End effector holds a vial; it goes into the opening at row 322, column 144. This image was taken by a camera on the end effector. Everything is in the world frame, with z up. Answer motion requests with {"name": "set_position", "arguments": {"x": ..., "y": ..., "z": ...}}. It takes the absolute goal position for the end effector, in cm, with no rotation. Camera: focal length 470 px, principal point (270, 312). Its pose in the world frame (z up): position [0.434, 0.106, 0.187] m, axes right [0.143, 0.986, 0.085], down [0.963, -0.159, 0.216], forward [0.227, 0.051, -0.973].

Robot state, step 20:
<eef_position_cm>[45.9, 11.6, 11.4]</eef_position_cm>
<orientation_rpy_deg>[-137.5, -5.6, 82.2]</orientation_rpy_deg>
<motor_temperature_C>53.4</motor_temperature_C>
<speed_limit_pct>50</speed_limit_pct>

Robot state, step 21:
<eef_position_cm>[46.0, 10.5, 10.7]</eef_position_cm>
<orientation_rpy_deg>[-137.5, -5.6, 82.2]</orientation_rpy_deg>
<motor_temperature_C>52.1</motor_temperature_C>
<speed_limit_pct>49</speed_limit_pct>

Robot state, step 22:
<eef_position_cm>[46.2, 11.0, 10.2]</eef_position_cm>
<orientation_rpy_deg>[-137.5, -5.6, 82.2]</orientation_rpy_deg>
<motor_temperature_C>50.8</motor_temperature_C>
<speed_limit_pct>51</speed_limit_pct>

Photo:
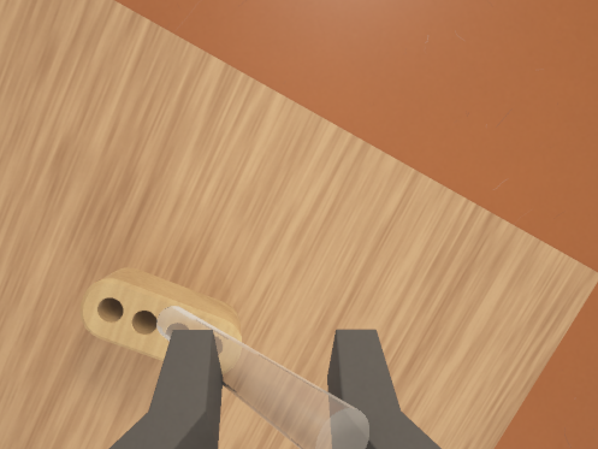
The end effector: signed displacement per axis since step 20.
[0.3, -0.6, -1.2]
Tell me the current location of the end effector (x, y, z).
[46.2, 11.0, 10.2]
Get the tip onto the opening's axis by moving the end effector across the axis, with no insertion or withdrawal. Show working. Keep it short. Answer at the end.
Now at [46.2, 11.0, 10.2]
Move by [1.1, -2.0, 0.0]
x: 46.2 + 1.1 = 47.3
y: 11.0 - 2.0 = 9.0
z: 10.2 + 0.0 = 10.2
Answer: {"name": "set_position", "arguments": {"x": 47.3, "y": 9.0, "z": 10.2}}
